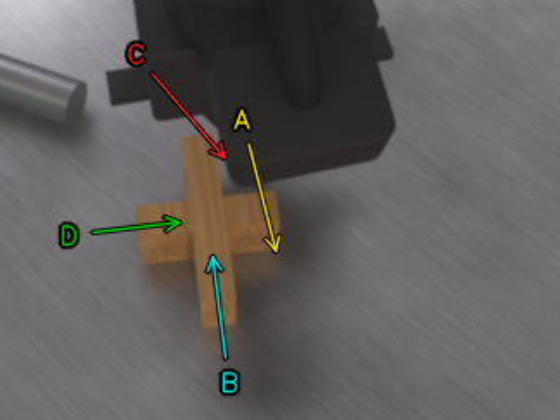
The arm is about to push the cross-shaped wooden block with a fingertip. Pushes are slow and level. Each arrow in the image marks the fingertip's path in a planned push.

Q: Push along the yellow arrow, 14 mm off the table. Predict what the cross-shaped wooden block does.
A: It slides, and turns clockwise by about 35° (seen from above).
